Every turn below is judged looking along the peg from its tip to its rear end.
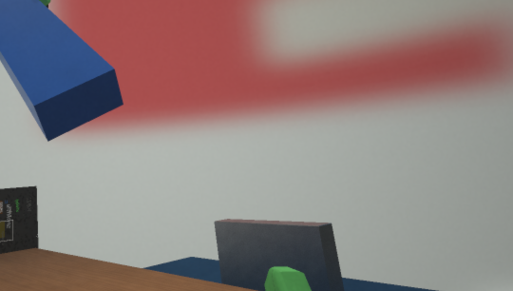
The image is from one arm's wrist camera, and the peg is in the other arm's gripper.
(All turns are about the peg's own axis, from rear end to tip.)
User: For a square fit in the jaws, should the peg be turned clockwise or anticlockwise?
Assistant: Anticlockwise
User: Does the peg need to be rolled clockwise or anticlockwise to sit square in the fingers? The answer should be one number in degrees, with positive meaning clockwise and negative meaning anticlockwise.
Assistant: -19.6
